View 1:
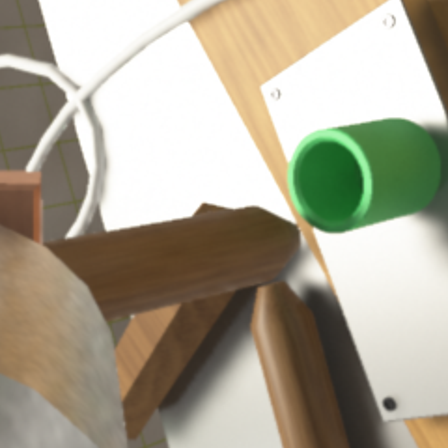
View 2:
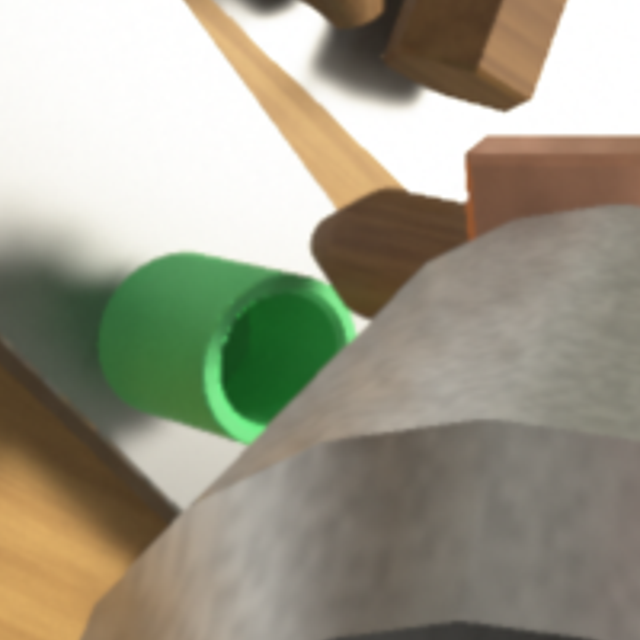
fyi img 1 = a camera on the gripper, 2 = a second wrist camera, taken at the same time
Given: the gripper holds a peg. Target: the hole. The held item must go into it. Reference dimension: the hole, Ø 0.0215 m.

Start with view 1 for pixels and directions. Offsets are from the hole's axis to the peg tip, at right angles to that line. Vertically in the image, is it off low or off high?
Low

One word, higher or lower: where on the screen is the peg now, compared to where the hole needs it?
lower

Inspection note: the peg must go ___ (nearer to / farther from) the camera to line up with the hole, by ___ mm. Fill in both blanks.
Nearer to, 16.4 mm

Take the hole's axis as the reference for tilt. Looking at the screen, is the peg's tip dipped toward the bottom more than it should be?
Yes

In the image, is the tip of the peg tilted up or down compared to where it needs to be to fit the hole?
down

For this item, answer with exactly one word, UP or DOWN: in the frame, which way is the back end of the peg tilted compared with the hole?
UP
